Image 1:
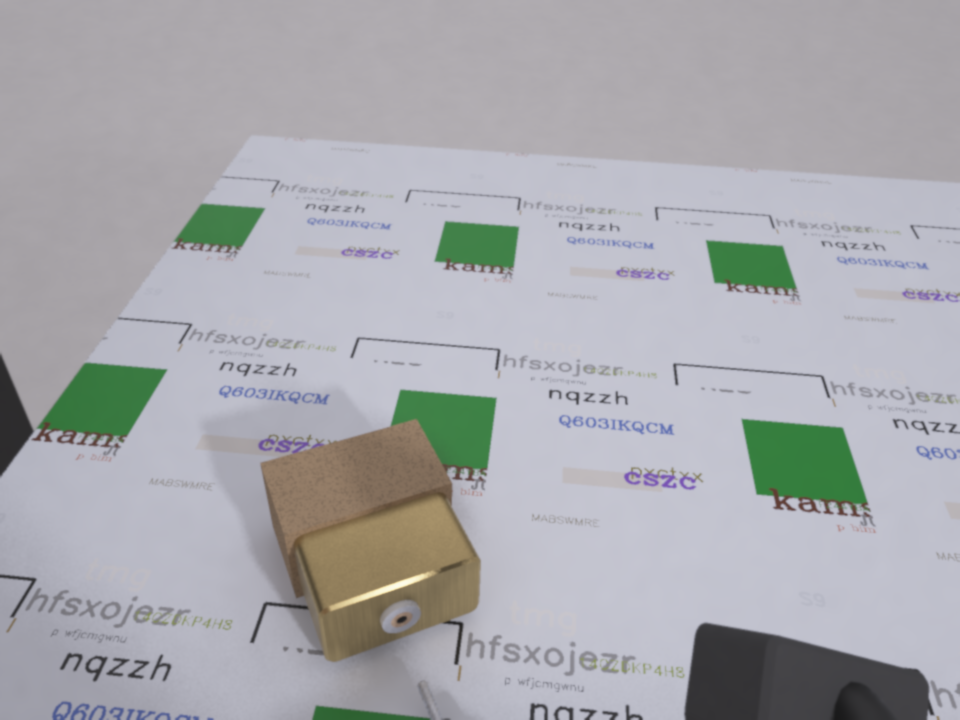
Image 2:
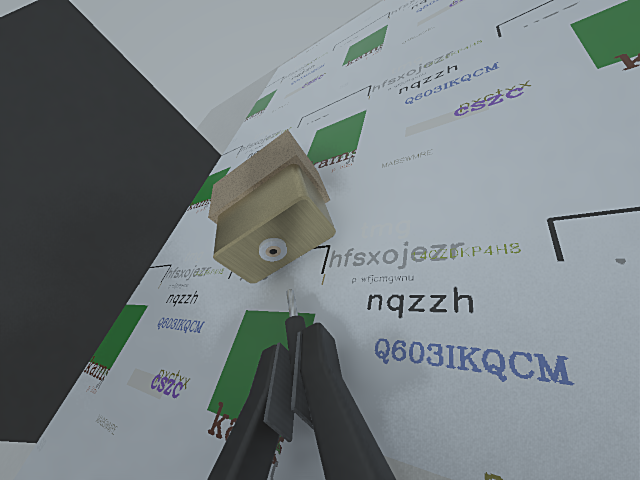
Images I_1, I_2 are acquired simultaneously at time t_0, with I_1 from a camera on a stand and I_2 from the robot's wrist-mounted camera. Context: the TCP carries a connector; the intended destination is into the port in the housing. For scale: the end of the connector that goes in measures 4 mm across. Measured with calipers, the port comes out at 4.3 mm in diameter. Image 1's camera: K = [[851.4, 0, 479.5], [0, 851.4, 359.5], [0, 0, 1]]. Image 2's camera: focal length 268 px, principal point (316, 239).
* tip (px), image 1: (421, 683)
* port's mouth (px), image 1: (401, 619)
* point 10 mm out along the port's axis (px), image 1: (411, 641)
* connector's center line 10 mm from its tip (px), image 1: (431, 706)
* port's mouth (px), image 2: (273, 251)
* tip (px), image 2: (289, 290)
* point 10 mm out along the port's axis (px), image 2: (274, 264)
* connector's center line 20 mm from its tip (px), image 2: (295, 324)
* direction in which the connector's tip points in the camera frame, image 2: [-0.20, -0.66, 0.73]
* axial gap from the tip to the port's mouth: 21 mm
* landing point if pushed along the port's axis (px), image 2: (285, 262)
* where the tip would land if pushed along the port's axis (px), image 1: (402, 637)
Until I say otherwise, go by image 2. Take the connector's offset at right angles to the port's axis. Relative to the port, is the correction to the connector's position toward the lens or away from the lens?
Toward the lens
